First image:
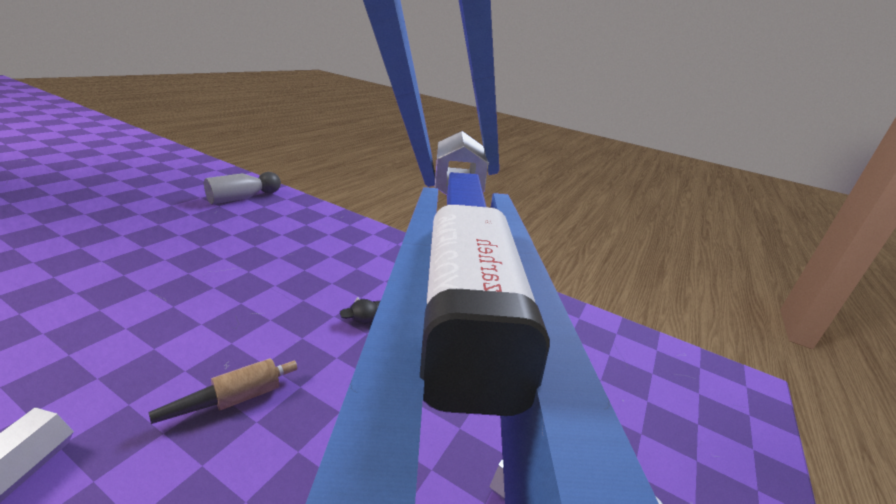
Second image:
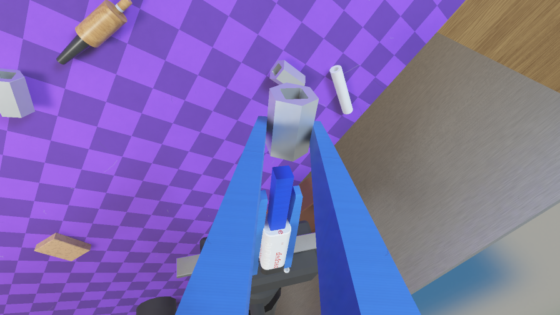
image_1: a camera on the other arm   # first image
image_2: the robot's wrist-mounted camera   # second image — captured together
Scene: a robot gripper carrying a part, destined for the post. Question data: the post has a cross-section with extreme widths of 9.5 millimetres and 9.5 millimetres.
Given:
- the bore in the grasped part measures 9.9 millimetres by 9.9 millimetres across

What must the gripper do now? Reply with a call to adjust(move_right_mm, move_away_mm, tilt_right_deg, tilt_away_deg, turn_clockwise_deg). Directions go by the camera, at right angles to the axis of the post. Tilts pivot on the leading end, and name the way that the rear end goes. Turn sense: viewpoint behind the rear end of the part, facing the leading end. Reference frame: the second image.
adjust(0.1, -0.2, 0, 0, 0)
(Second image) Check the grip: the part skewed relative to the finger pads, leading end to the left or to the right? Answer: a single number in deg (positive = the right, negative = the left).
0
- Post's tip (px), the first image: (462, 187)
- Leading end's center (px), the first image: (461, 175)
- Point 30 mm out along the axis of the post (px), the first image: (460, 165)
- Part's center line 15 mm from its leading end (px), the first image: (460, 164)
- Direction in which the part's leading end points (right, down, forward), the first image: [0.00, 0.41, -0.91]
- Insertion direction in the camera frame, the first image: [0.00, 0.40, -0.92]
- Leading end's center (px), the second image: (286, 147)
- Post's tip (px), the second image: (283, 172)
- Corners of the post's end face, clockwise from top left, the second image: (271, 167), (289, 165), (294, 177), (276, 179)
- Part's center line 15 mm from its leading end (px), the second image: (289, 121)
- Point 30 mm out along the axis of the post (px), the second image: (289, 122)
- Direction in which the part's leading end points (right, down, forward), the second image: [-0.10, 0.78, 0.61]
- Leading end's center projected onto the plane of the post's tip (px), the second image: (282, 172)
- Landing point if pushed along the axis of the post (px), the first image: (462, 188)
